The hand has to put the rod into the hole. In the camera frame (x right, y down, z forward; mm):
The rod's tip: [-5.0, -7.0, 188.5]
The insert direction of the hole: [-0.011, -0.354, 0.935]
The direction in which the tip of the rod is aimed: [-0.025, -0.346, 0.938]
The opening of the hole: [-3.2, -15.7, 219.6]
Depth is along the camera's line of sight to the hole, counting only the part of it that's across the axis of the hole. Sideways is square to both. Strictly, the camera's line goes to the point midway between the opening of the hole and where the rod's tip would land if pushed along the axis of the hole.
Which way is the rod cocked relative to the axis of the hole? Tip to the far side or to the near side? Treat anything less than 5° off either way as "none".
none
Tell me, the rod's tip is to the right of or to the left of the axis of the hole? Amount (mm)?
Left, 2.2 mm
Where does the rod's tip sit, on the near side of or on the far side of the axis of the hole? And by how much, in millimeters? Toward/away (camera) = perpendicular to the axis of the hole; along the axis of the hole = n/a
Near side, 2.8 mm
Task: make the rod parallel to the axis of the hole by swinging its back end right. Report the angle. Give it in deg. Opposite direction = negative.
-1
